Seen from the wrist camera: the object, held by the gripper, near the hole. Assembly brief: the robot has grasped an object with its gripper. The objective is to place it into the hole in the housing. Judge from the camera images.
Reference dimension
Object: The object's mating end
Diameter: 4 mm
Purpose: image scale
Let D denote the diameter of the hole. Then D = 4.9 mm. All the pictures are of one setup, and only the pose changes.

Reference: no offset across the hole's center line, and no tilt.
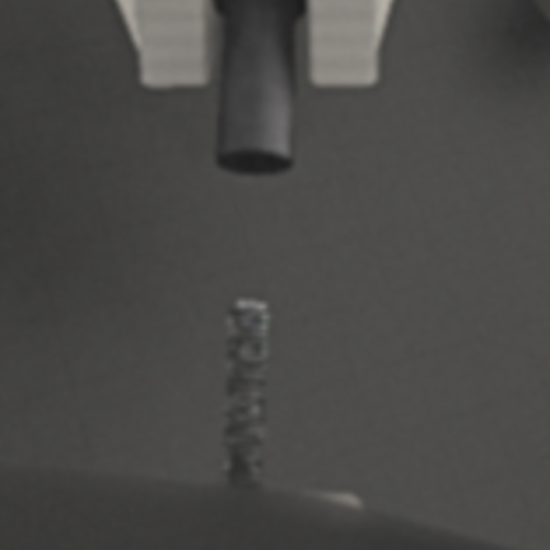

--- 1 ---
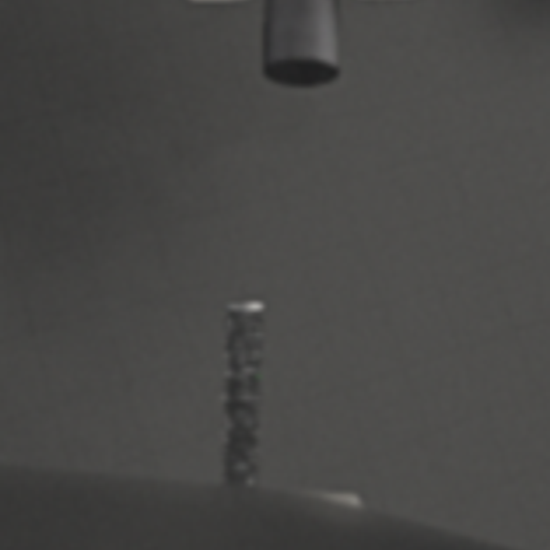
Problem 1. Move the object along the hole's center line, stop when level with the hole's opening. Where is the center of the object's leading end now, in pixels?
[250, 72]

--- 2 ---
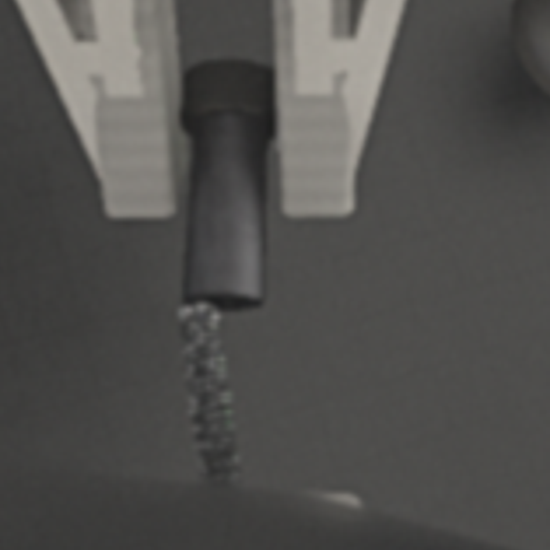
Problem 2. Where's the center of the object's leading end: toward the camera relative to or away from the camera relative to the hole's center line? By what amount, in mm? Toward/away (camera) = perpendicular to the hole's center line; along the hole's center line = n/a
0 mm
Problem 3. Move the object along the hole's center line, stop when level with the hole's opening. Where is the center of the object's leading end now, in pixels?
[198, 302]

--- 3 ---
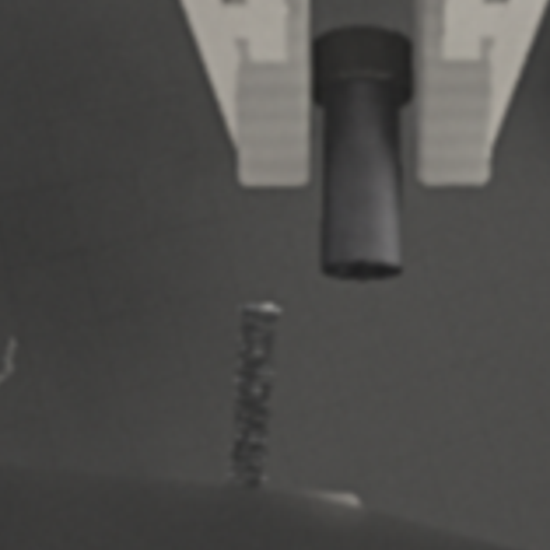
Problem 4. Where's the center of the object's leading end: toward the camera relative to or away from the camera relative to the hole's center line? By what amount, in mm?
0 mm
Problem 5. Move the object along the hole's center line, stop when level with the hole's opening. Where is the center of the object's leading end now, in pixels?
[260, 268]

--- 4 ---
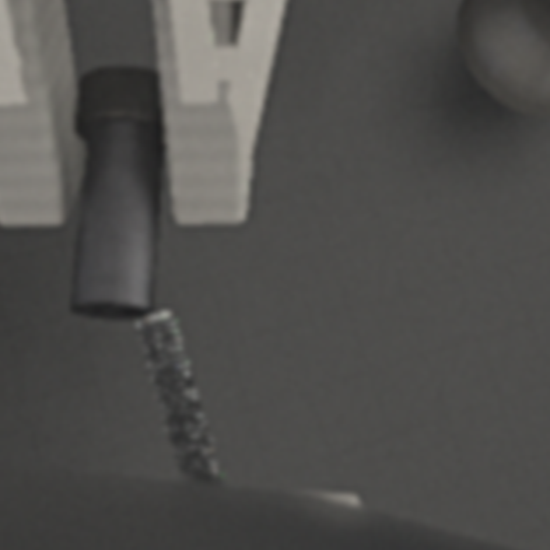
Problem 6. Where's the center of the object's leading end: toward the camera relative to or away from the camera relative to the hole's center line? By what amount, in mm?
Toward, 1 mm
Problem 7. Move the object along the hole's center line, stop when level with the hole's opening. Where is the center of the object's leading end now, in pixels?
[154, 311]

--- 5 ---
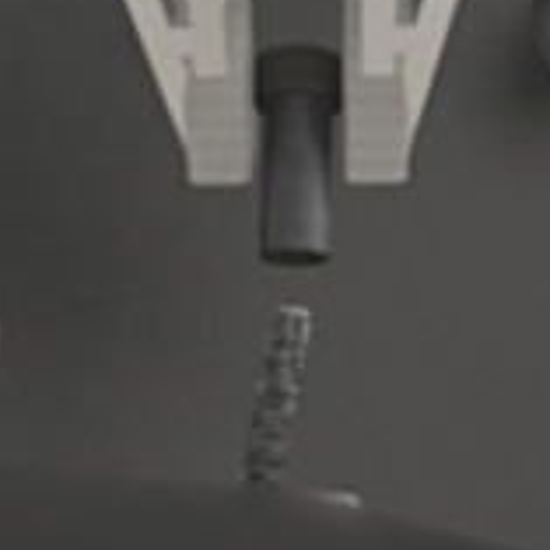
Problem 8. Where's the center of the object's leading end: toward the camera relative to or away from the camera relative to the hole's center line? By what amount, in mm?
Toward, 11 mm
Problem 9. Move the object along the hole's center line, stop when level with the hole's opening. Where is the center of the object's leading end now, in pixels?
[294, 229]

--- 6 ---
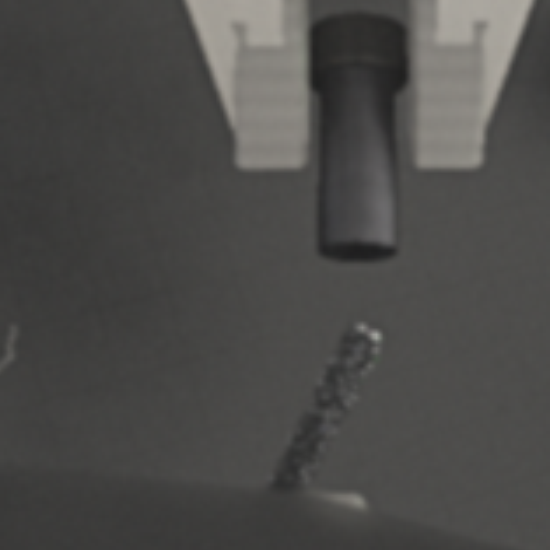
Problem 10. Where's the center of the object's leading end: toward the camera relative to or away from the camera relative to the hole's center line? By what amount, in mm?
Away, 2 mm
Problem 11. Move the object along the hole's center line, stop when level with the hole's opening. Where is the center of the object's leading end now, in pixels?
[365, 256]

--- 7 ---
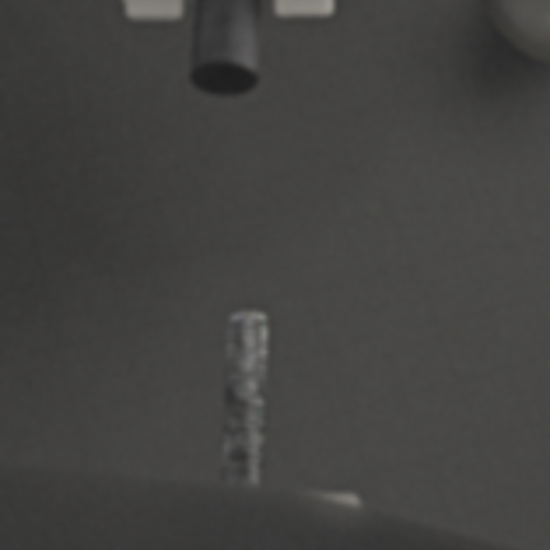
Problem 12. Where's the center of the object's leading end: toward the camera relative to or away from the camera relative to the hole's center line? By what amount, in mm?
Toward, 2 mm
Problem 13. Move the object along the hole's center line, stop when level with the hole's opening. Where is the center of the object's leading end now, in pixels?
[257, 74]
